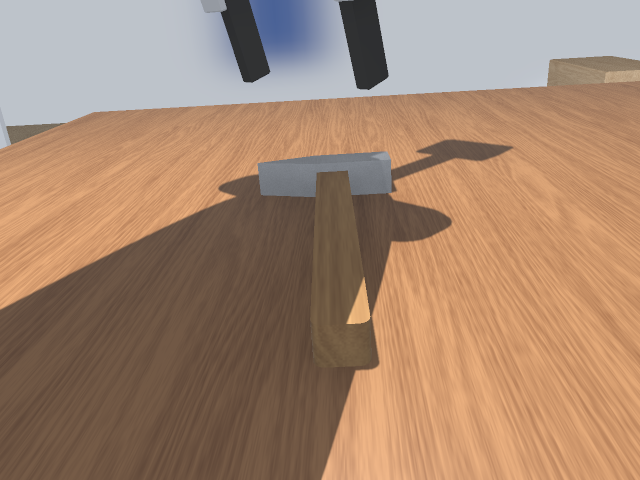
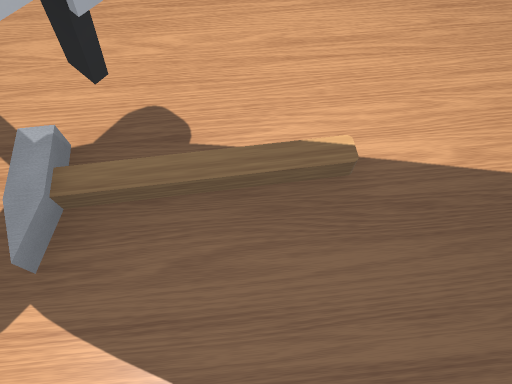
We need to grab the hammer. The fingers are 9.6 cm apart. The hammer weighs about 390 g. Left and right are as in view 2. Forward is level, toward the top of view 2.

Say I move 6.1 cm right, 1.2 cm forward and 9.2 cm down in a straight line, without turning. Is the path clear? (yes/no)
no
